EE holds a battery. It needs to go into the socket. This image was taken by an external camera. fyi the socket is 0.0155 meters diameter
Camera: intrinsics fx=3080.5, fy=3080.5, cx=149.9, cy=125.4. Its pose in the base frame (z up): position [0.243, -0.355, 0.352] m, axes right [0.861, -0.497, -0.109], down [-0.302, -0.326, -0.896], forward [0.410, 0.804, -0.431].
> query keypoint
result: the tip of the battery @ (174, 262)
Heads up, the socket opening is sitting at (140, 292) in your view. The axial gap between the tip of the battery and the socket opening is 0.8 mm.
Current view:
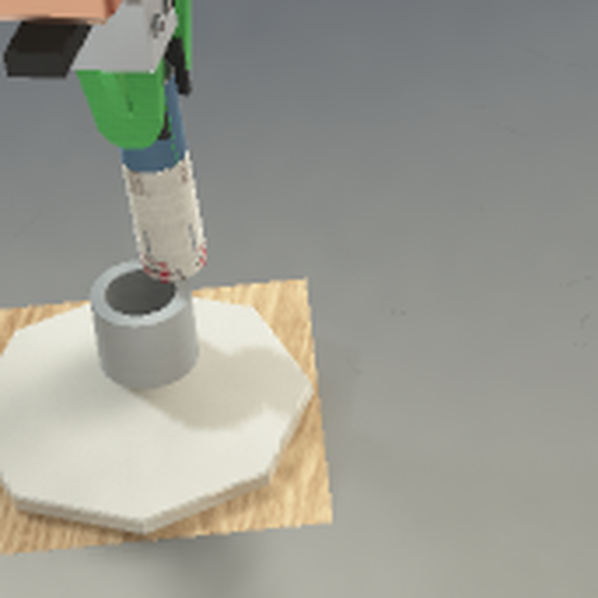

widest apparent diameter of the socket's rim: 71 px
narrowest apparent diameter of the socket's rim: 46 px
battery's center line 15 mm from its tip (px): (164, 207)
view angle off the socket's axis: 50°
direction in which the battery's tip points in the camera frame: [0.15, 0.81, 0.57]
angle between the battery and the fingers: 0°
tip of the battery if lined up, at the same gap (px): (139, 289)
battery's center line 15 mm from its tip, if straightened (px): (167, 209)
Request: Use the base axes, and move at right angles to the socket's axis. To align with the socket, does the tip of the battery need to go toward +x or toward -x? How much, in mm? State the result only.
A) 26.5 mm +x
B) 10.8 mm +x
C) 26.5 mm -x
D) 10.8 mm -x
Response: D
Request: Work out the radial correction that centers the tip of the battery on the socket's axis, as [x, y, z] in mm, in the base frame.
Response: [-10.8, -3.0, -1.6]
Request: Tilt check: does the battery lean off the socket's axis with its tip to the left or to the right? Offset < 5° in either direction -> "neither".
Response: neither
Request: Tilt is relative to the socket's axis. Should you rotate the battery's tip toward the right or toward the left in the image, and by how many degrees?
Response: Toward the left, 3°
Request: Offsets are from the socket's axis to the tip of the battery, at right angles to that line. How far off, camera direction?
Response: 7.6 mm too far from the camera.
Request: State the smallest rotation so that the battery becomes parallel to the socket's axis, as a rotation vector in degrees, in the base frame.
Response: [4, 1, 1]
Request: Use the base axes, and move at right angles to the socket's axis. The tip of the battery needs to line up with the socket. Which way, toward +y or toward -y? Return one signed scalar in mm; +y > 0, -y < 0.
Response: -3.0
